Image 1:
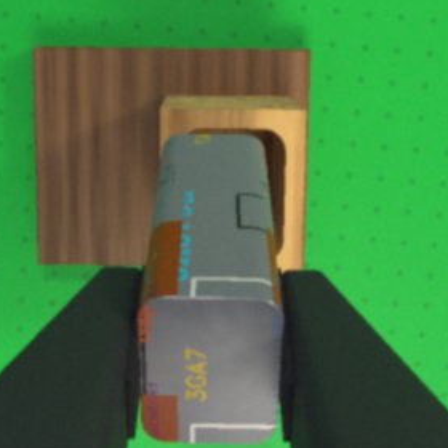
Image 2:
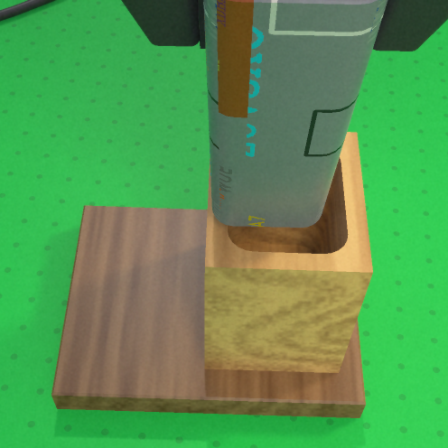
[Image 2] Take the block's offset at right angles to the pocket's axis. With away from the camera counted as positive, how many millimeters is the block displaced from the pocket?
1.4 mm
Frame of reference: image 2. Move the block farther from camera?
No
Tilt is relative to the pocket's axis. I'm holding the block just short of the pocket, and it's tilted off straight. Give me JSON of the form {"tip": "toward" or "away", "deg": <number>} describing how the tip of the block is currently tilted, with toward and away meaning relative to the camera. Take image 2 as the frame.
{"tip": "away", "deg": 17}
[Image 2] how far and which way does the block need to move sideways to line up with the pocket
4.8 mm right
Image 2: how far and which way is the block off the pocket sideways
4.8 mm left
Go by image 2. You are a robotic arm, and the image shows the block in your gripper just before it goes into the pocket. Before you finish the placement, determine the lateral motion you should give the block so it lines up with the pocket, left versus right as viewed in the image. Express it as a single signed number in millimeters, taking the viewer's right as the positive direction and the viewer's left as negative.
+4.8 mm
